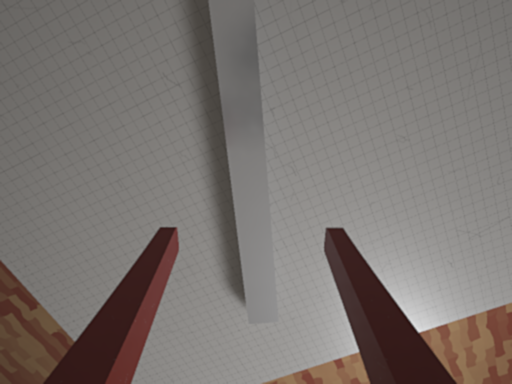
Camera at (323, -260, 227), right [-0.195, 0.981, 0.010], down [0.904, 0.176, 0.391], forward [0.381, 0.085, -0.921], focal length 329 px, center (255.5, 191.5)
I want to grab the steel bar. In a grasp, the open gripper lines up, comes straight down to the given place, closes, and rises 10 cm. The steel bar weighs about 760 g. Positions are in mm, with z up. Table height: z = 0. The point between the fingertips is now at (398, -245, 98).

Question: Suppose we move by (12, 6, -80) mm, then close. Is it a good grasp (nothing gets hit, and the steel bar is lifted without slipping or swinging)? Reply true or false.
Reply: false

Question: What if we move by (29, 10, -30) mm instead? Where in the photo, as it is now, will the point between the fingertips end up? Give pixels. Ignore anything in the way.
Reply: (260, 255)

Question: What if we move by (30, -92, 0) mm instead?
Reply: (43, 260)

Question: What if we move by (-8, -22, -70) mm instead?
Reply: (220, 163)

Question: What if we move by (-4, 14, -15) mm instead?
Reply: (281, 218)
